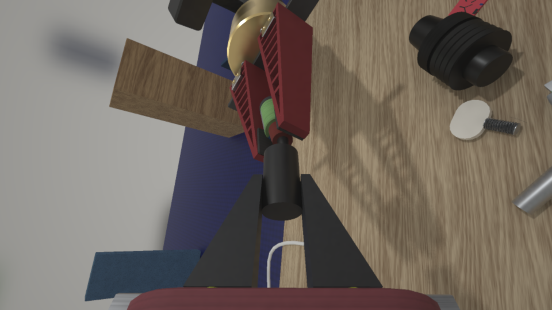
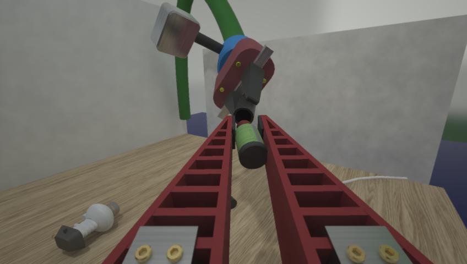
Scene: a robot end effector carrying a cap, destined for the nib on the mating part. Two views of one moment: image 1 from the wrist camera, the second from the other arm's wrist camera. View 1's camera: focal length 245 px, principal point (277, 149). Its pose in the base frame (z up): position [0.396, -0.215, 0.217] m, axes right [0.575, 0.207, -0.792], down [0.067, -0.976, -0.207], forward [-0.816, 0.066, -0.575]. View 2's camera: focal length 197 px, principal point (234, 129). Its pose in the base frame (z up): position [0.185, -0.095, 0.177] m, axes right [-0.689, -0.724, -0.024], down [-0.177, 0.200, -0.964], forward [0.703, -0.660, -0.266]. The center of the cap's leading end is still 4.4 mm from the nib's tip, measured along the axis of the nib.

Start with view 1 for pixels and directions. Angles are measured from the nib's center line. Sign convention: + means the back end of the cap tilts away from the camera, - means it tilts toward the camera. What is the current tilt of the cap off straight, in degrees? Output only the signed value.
+11
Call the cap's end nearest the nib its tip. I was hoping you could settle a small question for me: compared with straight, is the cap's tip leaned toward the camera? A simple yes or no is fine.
Yes
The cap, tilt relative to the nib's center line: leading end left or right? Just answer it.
Right
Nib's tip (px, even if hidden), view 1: (285, 149)
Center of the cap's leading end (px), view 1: (281, 154)
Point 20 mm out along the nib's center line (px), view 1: (292, 174)
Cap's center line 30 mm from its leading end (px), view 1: (282, 208)
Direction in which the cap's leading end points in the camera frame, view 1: [0.00, -0.76, 0.65]
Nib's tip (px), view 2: (242, 122)
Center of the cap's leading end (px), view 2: (243, 117)
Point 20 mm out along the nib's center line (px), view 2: (239, 112)
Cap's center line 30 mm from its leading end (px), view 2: (247, 104)
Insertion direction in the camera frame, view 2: [0.11, 0.46, -0.88]
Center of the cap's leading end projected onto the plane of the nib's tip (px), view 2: (244, 119)
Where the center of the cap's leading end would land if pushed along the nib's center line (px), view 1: (279, 149)
